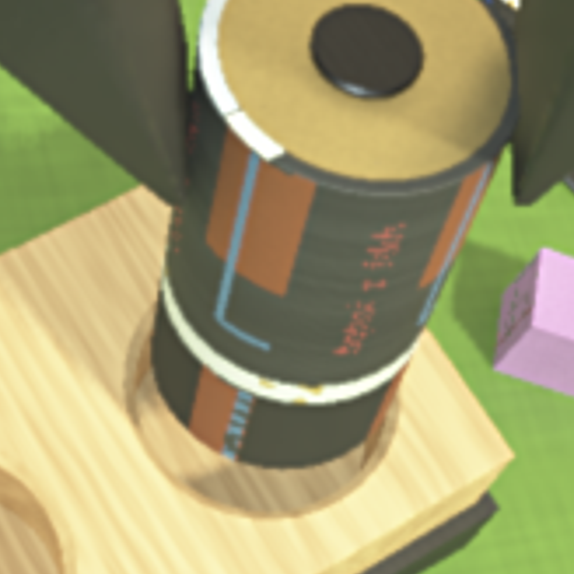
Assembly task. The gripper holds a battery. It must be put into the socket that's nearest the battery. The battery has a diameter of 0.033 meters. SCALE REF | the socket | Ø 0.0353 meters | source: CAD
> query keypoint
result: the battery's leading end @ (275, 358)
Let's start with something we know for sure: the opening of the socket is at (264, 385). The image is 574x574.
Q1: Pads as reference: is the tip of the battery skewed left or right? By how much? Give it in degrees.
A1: Left, 11°
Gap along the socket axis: 9.2 mm

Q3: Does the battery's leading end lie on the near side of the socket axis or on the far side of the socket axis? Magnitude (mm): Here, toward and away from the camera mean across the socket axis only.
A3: Far side, 0.3 mm
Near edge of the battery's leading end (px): (238, 463)

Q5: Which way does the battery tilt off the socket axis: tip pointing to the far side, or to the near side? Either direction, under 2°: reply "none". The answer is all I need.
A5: Near side

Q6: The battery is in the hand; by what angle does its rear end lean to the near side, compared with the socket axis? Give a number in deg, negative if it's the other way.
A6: -8
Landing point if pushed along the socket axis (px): (266, 383)
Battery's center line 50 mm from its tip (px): (345, 124)
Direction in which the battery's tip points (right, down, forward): [-0.19, 0.43, 0.88]
